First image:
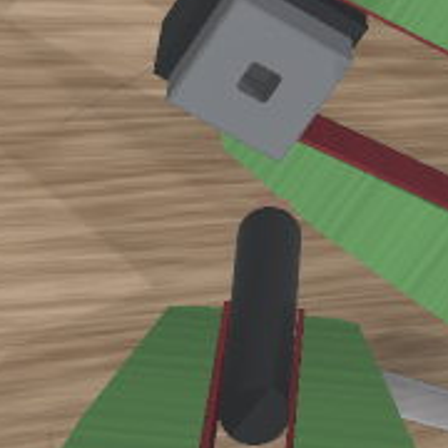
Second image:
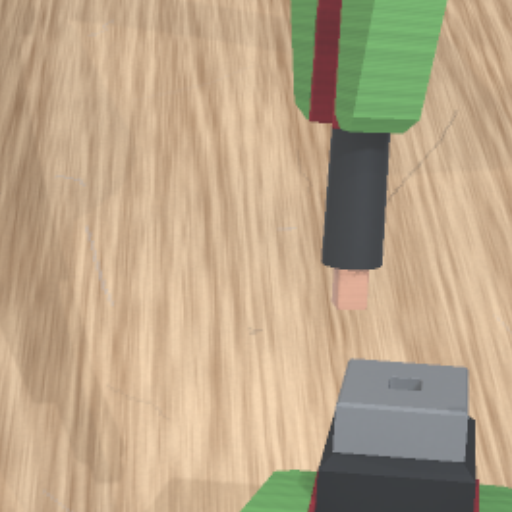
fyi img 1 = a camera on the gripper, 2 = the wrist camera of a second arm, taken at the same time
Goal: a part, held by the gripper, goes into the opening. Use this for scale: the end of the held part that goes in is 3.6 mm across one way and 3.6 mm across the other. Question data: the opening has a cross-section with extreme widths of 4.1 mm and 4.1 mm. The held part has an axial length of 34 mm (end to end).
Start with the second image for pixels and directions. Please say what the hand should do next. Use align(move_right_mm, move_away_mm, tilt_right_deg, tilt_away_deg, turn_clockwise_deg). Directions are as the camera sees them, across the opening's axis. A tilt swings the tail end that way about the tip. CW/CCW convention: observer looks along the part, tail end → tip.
align(7.5, 6.0, 0, -2, 18)

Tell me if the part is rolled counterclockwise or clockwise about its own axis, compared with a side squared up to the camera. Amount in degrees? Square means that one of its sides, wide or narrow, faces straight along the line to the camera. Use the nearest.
Hard to tell from this view: probably between 8° clockwise and 22° counterclockwise. I'd look again from closer, or from another side.

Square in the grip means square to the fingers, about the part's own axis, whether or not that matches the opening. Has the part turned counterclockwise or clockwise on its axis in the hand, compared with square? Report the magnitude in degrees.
10° clockwise
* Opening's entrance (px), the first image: (259,83)
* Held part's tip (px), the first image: (271,210)
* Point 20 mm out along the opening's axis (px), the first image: (255,176)
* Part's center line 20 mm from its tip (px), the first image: (262,320)
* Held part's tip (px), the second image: (348,305)
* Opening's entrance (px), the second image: (405,383)
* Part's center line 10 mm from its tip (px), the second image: (354,223)
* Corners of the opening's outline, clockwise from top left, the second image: (390,376), (422,379), (421,391), (388,388)
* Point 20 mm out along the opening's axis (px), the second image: (416,229)
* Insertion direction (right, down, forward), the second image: [-0.07, 0.99, 0.14]
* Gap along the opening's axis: 11.6 mm
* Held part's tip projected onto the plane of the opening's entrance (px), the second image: (342,398)
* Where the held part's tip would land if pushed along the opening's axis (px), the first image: (272,155)
